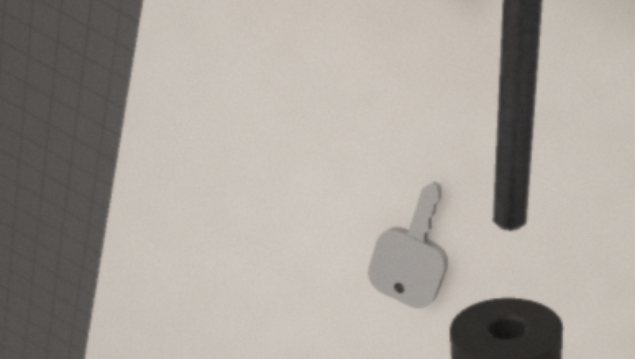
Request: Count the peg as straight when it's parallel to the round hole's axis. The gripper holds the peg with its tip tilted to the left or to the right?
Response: The tip is tilted to the left.
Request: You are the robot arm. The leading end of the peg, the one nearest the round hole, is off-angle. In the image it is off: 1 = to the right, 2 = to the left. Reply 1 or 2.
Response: 2
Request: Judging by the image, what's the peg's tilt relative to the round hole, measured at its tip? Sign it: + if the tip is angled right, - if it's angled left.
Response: -3.2°
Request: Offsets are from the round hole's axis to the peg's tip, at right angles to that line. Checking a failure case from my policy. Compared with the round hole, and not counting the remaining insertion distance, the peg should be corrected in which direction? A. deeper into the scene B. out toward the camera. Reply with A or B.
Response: B
